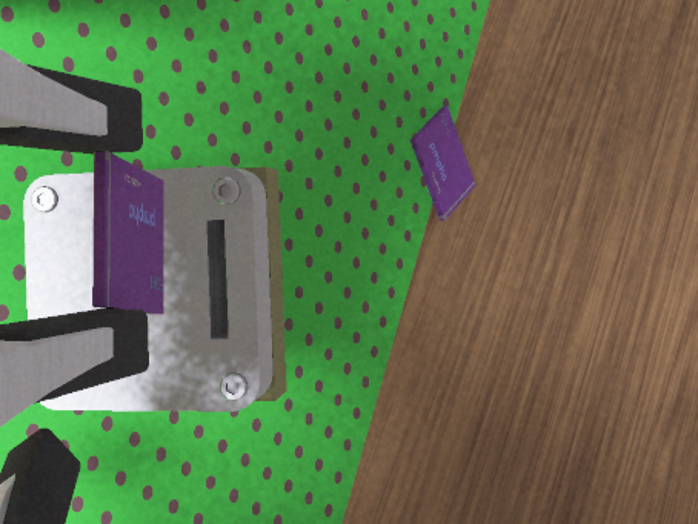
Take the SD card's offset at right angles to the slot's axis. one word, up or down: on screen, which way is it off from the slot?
up
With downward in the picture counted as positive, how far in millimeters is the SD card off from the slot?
-8.0 mm
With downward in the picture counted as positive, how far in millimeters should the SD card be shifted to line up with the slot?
+8.0 mm
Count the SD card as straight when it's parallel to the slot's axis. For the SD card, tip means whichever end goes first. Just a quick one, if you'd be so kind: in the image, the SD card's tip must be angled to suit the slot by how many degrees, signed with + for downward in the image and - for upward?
-7°
